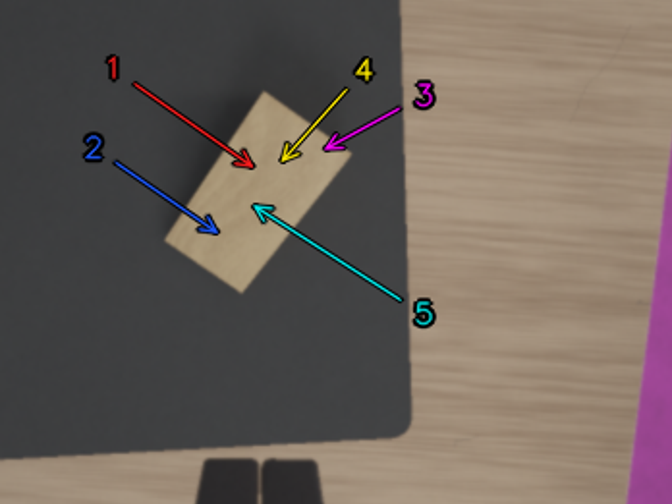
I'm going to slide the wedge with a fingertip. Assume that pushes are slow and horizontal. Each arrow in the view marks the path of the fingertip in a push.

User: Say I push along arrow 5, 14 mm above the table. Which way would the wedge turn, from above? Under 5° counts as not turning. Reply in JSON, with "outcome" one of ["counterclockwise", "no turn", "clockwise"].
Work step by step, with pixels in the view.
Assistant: The push goes from [400, 300] to [255, 206].
In the view, it goes mostly left.
The center of mass is at [266, 178].
The push's line passes below the center of mass.
Pushing left, below the center of mass, turns it clockwise.
Answer: {"outcome": "clockwise"}
